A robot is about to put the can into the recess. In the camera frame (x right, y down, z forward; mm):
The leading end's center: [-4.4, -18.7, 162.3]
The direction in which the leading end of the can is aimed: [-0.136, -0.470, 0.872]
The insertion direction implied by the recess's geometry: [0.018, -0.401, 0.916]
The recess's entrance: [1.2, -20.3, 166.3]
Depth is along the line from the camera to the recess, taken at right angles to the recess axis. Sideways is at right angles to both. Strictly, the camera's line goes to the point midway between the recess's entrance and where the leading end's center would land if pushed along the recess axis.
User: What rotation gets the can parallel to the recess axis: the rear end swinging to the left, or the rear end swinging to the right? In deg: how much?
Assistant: 9° left

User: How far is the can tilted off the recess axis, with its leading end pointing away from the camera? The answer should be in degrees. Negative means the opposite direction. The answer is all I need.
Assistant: -4

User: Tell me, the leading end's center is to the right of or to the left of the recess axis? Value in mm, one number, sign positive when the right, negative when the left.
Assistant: -5.5
